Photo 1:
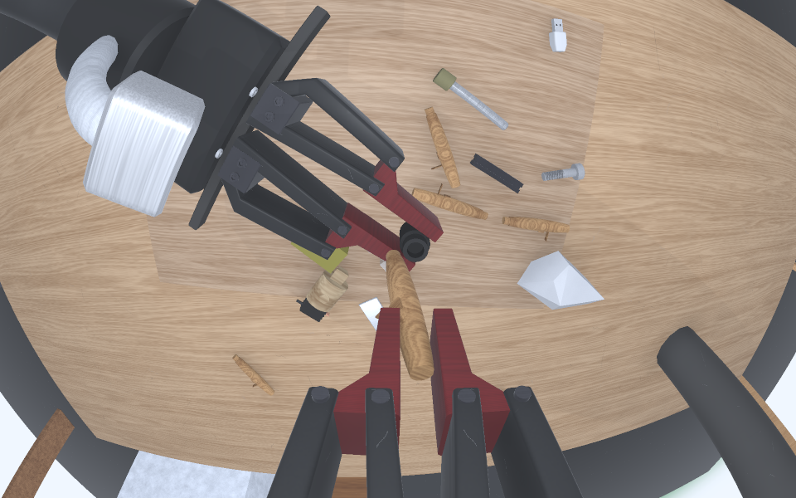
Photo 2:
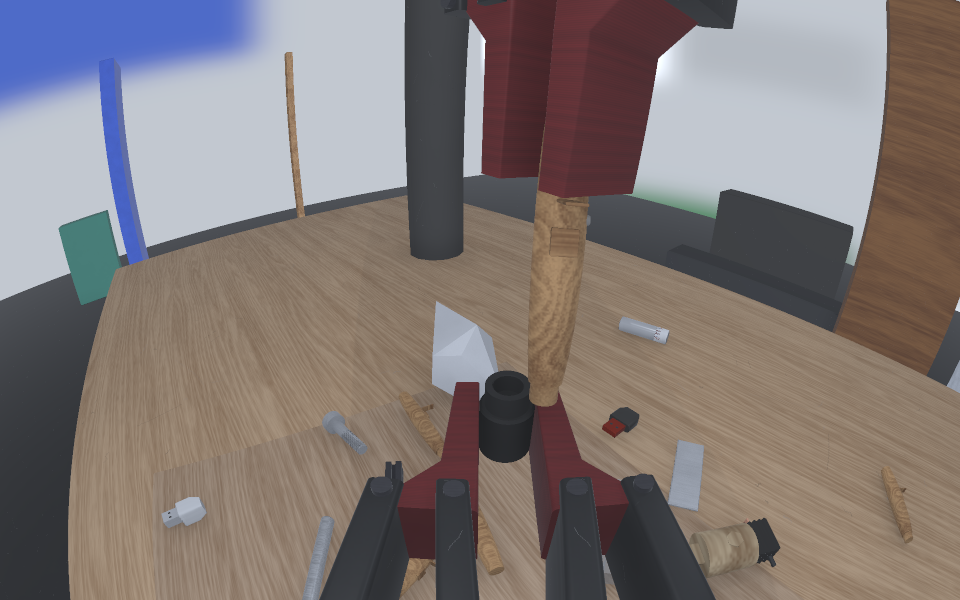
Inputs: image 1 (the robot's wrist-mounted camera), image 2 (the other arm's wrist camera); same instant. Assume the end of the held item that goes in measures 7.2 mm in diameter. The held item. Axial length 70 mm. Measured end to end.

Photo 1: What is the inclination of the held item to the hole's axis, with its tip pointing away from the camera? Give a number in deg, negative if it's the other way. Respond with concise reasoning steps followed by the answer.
Tip at (393, 255)
50 mm back along its center line: (411, 330)
If it were straight, that would be at (391, 315)
The difference has a component of 17.4 px further from the camera
At about 2.23 px/mm, that's 17.4 / 2.23 = 7.8 mm
Its rear end leans asin(7.8 / 50) = 9° that way, so its tip points nearer to the camera
=> -9
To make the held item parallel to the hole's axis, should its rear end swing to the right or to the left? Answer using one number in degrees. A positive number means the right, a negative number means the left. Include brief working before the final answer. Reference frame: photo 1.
Tip at (393, 255)
50 mm back along its center line: (411, 330)
If it were straight, that would be at (391, 315)
The difference has a component of 19.3 px to the right
At about 2.78 px/mm, that's 19.3 / 2.78 = 6.9 mm
Its rear end leans asin(6.9 / 50) = 8° that way, so its tip points to the left
=> -8
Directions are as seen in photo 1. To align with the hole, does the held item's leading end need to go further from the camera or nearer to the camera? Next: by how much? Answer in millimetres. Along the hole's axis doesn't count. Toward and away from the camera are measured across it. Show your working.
Photo 1: tip at (393, 255), hole at (415, 250)
Photo 2: tip at (542, 399), hole at (508, 385)
Let g be the gap along the axis, d the offset away from photo 1's camera, and s the offset to the right in photo 1
s ≈ -10.9 mm
In photo 1 it looks 1.2 mm out along the axis: 0.41 g + 0.91 d + 0.07 s = 1.2
In photo 2 it looks -3.2 mm out along the axis: 0.76 g + 0.46 d + 0.45 s = -3.2
Solving: g = 1.3 mm, d = 1.6 mm
=> 1.6 mm nearer
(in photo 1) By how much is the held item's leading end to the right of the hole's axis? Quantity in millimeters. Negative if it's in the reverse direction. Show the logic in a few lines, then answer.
Tip at (393, 255), hole at (415, 250)
Gap along the axis ≈ 1.4 mm
Pushed straight in, it lands at (393, 254)
Its miss has a component of 22.5 px to the left
Scale that way ≈ 2.07 px/mm
Offset = 22.5 / 2.07 = 10.9 mm
=> -10.9
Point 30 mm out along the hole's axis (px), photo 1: (418, 281)
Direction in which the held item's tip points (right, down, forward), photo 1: [-0.15, -0.54, 0.83]
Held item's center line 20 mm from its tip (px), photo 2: (551, 324)
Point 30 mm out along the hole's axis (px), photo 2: (514, 282)
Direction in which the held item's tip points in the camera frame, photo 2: [-0.04, 0.96, 0.29]
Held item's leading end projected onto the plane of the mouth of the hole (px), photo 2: (542, 403)
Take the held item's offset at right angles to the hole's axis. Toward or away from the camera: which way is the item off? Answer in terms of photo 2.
Toward the camera
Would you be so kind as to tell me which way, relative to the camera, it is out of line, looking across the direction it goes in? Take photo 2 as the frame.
Toward the camera
